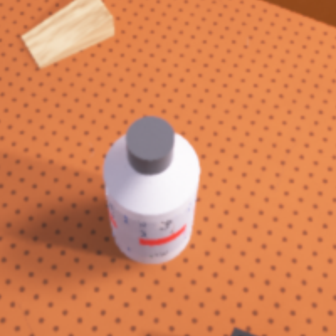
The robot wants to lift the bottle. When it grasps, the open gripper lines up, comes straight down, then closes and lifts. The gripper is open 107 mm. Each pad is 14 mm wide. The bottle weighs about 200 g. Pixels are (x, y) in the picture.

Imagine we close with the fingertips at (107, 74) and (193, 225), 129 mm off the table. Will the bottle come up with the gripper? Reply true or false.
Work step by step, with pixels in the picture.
Way in: clear.
The fingers overlap it by 4 mm from their tips.
Width at the pads: 27 mm
Once gripped, the pads press on it head-on.
Weight: about 200 g
Center of mass: (151, 194), 3 mm horizontally from the middle of where it's gripped
The pads can hold that.
Answer: true
